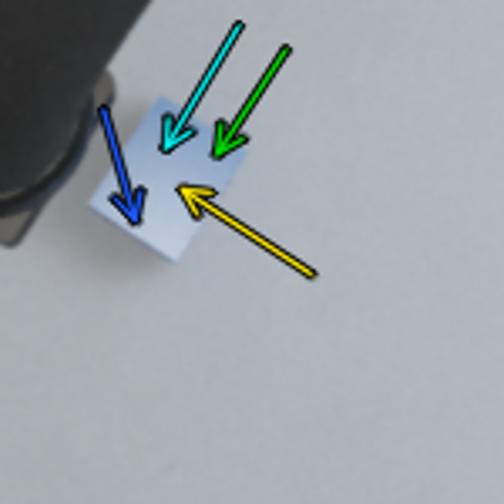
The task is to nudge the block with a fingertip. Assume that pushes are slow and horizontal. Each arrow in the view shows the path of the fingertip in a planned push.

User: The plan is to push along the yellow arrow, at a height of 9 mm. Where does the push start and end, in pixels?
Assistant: From [311, 274] to [182, 189]

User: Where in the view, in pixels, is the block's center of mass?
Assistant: [167, 180]

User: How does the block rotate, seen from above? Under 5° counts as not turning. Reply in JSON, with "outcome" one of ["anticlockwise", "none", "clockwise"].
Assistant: {"outcome": "none"}
